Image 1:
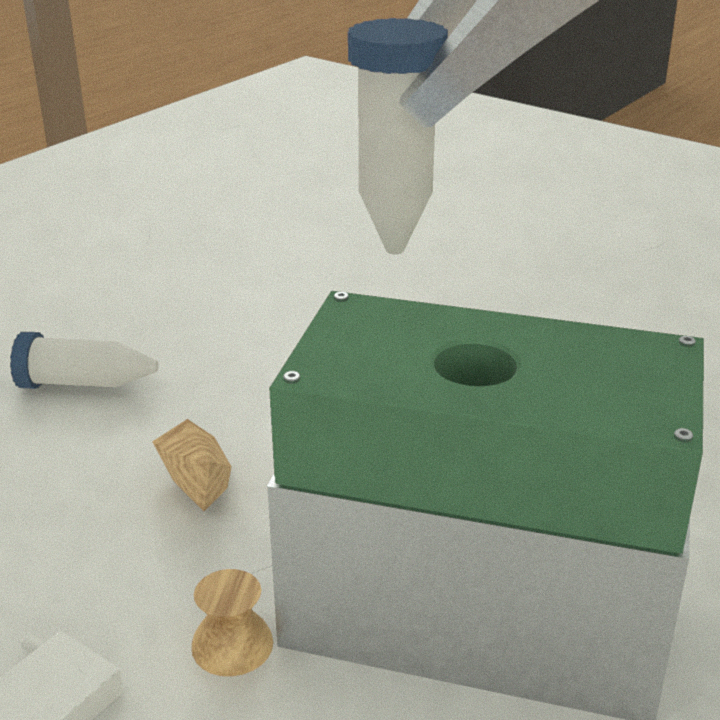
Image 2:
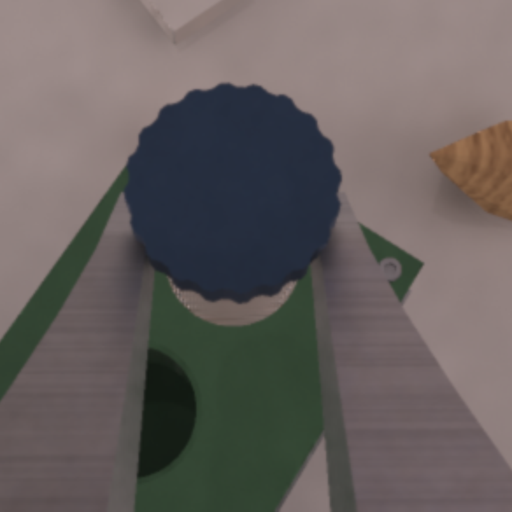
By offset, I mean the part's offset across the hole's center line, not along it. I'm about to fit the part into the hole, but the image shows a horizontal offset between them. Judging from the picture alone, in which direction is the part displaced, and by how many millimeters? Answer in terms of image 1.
Left, 26.3 mm.

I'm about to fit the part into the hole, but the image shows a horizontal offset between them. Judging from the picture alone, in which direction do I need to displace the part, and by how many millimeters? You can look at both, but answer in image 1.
Right, 26.3 mm.

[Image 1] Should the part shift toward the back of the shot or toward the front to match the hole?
Toward the front
